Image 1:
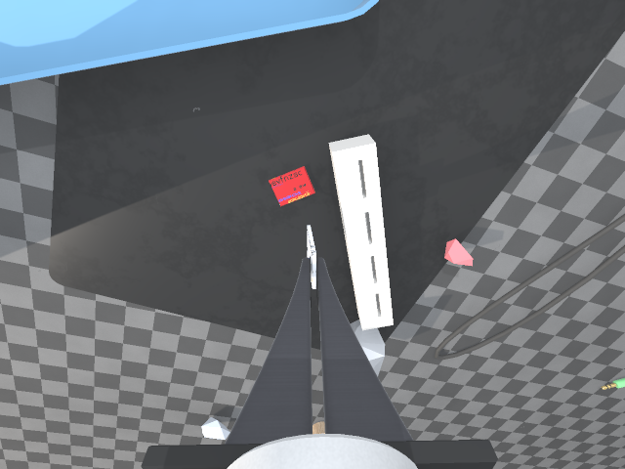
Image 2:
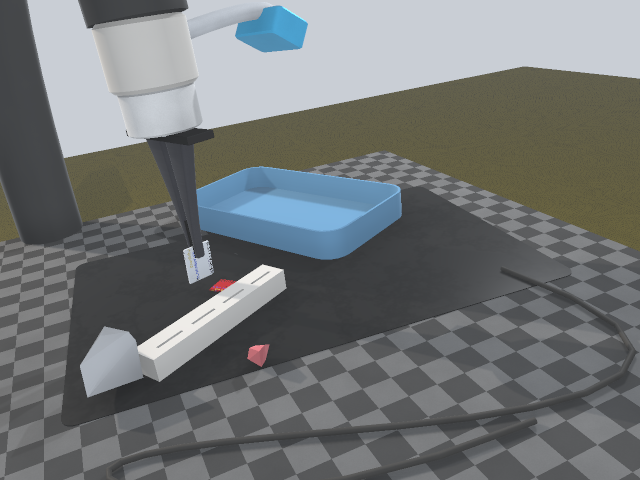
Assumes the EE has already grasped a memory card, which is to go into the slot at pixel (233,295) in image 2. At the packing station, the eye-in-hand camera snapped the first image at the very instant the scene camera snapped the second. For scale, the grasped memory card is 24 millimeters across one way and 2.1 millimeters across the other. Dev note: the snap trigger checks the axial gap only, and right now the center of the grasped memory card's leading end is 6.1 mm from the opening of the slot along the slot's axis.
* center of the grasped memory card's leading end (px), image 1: (308, 241)
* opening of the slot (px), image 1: (368, 228)
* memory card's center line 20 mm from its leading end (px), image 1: (312, 259)
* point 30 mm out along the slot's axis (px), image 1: (379, 255)
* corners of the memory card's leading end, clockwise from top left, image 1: (306, 225), (310, 225), (310, 257), (307, 257)
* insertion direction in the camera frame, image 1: [-0.06, -0.52, 0.85]
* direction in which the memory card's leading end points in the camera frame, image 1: [-0.11, -0.50, 0.86]
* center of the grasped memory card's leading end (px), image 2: (201, 278)
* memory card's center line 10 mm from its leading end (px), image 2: (200, 268)
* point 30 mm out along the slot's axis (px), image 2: (227, 263)
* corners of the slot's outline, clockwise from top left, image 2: (222, 302), (242, 288), (244, 289), (224, 303)
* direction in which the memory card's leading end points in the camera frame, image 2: [0.07, 0.90, 0.44]
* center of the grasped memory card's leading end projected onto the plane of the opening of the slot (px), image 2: (203, 284)
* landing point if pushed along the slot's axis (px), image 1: (308, 236)
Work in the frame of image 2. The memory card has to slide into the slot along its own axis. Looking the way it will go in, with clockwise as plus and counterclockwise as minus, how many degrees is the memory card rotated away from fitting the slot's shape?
+11.3°
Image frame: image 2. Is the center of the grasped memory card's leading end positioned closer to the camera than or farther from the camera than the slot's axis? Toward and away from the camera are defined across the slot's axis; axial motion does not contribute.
farther
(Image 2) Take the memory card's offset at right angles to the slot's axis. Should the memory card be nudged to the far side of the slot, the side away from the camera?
No
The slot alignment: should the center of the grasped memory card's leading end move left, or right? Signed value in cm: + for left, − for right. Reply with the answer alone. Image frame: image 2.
-2.29
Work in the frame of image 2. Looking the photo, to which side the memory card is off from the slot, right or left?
Left
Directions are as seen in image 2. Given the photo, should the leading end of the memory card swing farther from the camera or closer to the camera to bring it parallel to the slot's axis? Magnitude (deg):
2.0° closer
